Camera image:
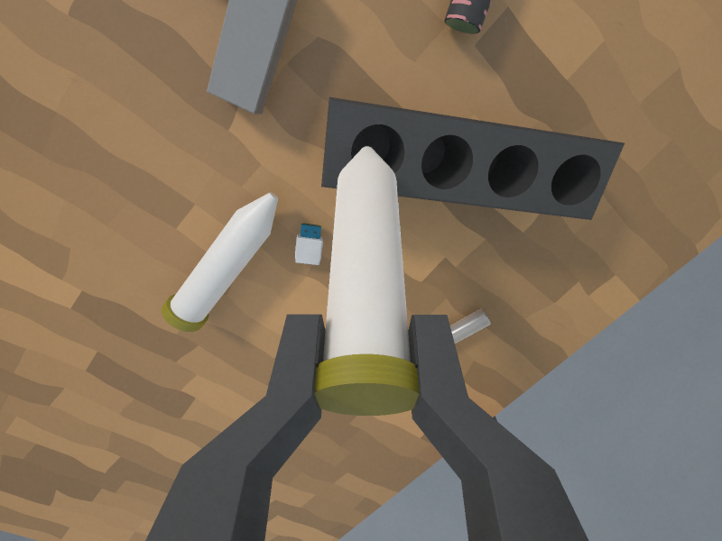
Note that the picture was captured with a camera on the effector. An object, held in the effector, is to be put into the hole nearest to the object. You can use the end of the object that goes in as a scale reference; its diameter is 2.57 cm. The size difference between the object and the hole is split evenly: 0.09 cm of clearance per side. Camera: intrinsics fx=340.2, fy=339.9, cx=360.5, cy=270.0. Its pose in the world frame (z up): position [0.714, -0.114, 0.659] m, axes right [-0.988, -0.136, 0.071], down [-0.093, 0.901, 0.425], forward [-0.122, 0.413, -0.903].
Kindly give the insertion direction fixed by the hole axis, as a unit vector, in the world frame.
[0.00, 0.00, -1.00]
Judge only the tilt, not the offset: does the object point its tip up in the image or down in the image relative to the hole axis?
up
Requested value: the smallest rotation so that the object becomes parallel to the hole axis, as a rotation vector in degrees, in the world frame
[29, -1, 0]
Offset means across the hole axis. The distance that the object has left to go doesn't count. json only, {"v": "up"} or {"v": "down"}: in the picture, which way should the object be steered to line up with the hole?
{"v": "down"}
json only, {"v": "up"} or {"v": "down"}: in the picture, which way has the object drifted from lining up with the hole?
{"v": "up"}
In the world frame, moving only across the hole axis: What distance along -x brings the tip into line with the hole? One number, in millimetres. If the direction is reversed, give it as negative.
+7
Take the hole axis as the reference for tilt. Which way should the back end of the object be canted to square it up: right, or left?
It should be canted right.
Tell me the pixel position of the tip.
[367, 152]
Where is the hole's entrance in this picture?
[378, 153]
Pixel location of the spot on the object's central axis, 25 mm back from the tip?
[367, 186]
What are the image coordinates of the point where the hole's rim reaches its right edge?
[404, 153]
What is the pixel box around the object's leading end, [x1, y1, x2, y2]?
[360, 146, 373, 158]
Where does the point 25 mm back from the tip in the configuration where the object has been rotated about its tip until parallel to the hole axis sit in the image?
[372, 159]
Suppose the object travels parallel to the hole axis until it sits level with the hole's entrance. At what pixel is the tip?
[364, 149]
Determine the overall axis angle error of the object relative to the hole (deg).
29
